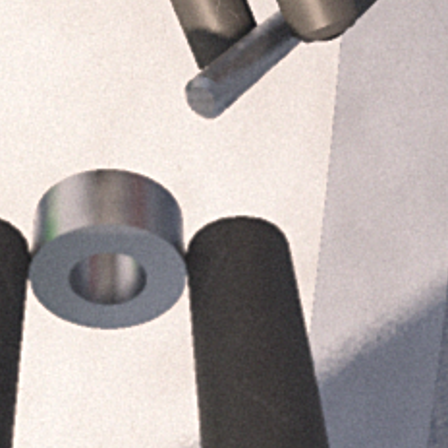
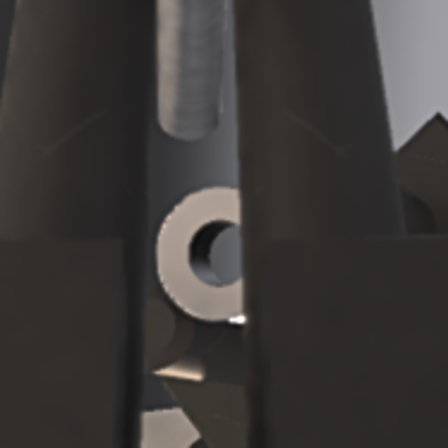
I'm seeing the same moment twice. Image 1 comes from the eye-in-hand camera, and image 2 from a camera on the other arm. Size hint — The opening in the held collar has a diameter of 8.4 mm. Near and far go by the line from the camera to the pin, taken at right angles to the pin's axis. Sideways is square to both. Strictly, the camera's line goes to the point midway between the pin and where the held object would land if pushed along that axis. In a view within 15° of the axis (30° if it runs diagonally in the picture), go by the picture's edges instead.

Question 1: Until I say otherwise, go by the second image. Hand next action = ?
Tilt the held collar's tail end 19 degrees left and 28 degrees to the near side, pivoting on its leading end. Move the held collar 4 mm left and 3 mm to the near side. Then push it straight on.
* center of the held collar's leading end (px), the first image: [108, 222]
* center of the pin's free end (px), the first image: [200, 101]
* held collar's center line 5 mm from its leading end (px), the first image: [108, 255]
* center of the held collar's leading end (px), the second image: [219, 253]
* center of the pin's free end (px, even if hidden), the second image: [189, 120]
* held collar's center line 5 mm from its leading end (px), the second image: [232, 255]
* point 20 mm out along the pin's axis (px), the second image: [186, 223]
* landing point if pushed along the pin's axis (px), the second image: [230, 102]
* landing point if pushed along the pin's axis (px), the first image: [232, 109]
